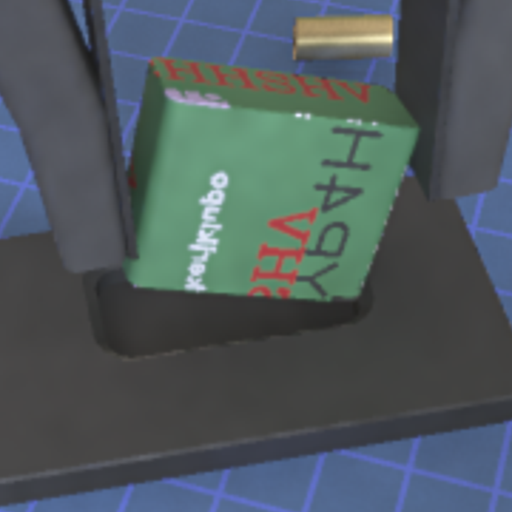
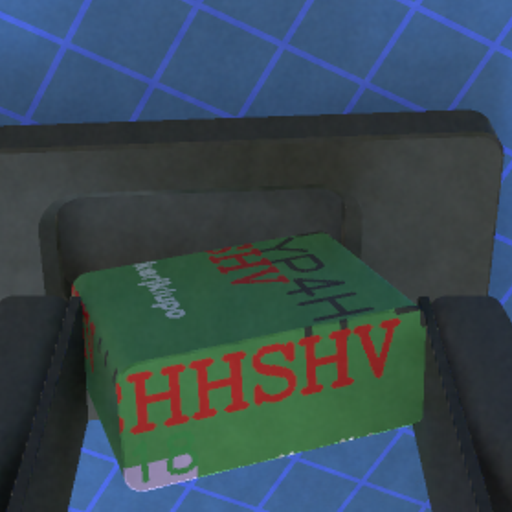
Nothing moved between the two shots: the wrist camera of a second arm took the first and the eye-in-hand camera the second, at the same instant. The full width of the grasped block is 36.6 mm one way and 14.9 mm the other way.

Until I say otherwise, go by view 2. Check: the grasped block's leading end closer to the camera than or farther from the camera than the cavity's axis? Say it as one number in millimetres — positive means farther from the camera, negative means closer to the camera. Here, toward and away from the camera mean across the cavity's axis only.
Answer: 2.6
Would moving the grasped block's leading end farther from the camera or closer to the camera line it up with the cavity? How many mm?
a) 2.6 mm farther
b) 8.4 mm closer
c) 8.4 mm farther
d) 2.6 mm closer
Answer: d
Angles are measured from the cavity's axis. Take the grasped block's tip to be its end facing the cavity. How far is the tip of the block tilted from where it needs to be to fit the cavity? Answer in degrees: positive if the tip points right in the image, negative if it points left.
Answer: -15.9°
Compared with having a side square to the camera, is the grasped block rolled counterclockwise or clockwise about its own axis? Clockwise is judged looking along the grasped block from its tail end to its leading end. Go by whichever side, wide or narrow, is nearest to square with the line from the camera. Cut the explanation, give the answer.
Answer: clockwise
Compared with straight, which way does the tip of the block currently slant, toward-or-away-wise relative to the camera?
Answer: Away from the camera
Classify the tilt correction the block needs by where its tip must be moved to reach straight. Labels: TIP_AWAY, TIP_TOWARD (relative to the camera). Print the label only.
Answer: TIP_TOWARD
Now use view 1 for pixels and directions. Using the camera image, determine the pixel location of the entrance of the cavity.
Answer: (226, 287)
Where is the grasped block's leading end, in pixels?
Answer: (236, 269)
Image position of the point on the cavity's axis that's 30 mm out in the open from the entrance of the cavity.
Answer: (234, 134)
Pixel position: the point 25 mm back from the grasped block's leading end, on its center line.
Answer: (281, 108)
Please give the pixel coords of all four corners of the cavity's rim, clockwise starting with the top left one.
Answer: (91, 263), (335, 225), (367, 312), (110, 353)
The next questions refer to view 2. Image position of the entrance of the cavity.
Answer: (202, 258)
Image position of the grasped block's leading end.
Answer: (209, 303)
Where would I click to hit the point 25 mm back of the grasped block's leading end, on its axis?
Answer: (274, 386)
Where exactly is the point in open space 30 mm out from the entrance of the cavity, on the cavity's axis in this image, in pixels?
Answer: (209, 417)
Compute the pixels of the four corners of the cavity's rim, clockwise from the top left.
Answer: (50, 207), (349, 195), (344, 305), (61, 318)
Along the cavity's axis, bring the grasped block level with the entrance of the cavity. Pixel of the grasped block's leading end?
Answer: (208, 272)
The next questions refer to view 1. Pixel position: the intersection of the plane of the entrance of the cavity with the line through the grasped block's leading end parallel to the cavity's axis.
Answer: (234, 299)
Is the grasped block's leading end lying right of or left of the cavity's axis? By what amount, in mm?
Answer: right, 1.3 mm
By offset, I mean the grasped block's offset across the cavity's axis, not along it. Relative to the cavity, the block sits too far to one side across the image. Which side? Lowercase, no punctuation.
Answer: right
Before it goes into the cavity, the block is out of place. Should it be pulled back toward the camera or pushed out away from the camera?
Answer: Pushed out
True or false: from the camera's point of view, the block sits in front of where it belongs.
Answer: True
